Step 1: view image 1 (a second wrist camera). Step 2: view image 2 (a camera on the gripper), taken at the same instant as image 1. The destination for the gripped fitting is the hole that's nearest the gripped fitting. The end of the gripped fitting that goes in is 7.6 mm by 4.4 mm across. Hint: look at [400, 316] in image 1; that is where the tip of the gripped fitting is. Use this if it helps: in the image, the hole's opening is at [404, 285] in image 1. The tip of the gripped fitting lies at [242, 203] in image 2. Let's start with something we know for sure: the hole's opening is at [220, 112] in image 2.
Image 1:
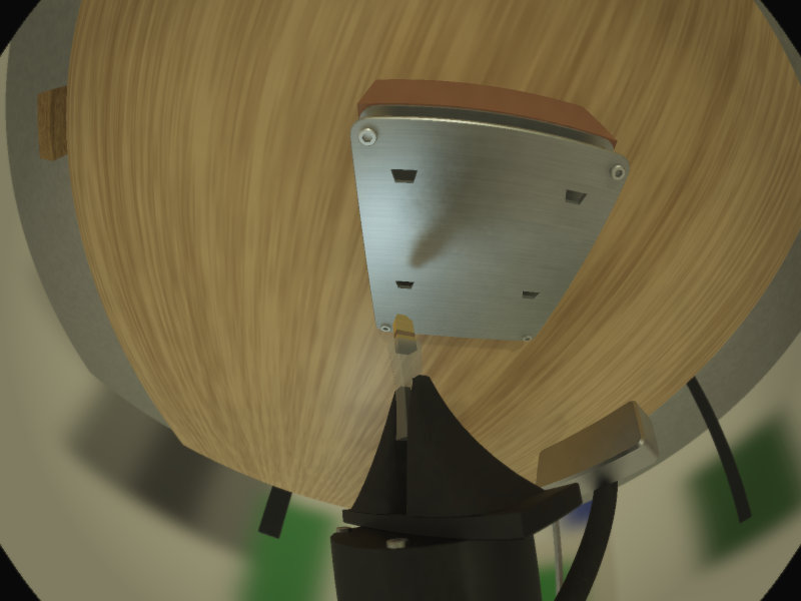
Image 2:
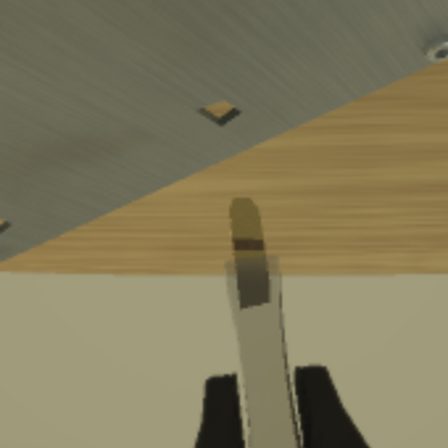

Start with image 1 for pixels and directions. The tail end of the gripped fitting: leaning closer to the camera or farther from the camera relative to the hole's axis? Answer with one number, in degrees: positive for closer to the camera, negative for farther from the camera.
+1
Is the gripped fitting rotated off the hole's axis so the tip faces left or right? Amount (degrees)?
left, 12°
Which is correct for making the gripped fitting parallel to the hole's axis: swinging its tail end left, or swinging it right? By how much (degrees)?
left, 12°
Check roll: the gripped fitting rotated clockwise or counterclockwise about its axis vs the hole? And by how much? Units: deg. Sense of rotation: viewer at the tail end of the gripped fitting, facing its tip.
clockwise, 29°
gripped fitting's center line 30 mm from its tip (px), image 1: [409, 389]
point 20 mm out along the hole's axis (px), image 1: [399, 325]
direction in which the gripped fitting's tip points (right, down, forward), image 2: [-0.11, -0.80, 0.60]
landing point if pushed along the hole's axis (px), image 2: [220, 113]
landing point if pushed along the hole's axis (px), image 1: [404, 284]
